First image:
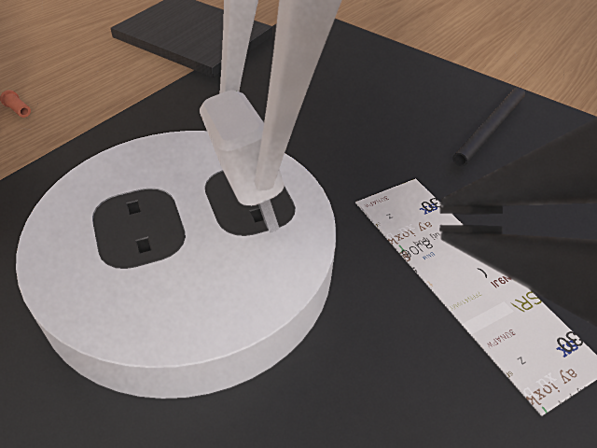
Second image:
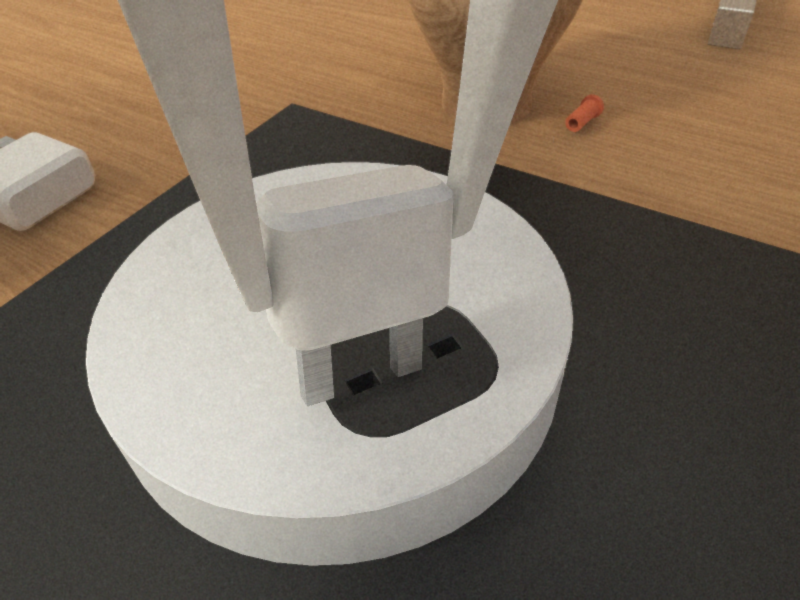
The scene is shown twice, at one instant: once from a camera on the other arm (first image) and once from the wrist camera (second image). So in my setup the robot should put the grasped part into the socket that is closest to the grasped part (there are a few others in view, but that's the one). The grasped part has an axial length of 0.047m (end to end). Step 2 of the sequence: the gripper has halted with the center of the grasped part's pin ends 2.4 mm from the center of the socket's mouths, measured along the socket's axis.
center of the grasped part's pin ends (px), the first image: (263, 211)
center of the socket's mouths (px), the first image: (249, 197)
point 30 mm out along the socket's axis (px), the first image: (246, 141)
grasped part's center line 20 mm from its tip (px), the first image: (250, 173)
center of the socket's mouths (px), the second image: (405, 363)
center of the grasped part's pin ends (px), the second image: (362, 384)
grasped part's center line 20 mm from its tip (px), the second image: (360, 309)
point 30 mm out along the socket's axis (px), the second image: (401, 270)
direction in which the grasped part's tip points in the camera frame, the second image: [0.00, 0.85, 0.52]
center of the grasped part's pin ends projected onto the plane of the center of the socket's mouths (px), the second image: (363, 390)
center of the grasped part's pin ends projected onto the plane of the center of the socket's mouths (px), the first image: (263, 215)

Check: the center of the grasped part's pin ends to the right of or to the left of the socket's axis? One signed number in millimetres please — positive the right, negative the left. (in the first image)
5.8

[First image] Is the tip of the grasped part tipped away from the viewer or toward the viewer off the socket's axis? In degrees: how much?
4 degrees toward

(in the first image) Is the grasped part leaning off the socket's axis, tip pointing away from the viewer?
no

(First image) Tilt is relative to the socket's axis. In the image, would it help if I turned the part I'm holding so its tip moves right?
No

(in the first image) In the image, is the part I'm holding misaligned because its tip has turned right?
Yes

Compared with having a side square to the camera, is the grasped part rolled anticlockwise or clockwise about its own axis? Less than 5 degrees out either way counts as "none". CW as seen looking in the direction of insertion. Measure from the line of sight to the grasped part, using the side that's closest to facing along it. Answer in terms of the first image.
anticlockwise

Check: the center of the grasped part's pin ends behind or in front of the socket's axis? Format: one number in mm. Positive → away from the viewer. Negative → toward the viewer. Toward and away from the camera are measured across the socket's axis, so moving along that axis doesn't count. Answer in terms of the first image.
-10.8

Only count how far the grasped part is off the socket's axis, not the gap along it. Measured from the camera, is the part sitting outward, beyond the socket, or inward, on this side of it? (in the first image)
Inward

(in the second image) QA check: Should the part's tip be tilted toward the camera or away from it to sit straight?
The tip should be tilted 14° away from the camera.

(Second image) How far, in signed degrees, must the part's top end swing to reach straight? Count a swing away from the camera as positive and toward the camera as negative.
-14°
